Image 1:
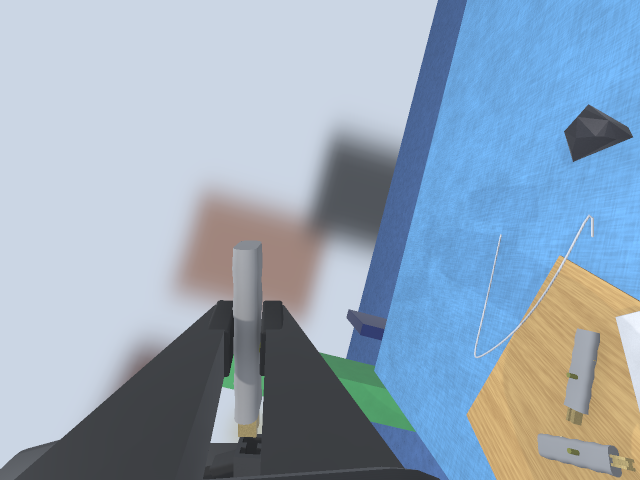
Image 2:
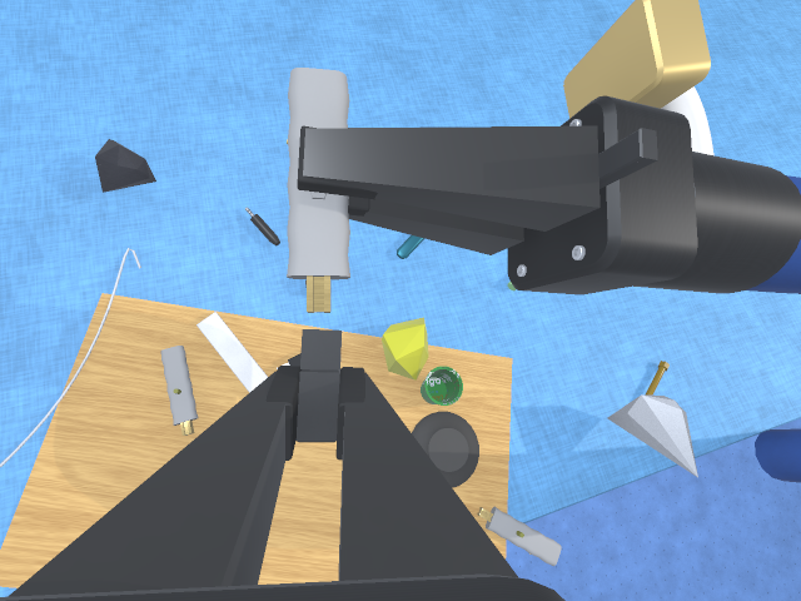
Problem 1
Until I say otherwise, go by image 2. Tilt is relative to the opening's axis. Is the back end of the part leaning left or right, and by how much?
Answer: Left, 3°
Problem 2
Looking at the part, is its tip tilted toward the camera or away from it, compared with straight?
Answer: away
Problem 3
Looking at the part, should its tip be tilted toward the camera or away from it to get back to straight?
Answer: toward
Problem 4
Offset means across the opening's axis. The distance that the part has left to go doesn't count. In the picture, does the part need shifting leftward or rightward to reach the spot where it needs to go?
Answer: It needs shifting rightward.
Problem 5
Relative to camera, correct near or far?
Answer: Far
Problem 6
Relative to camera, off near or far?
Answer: Near
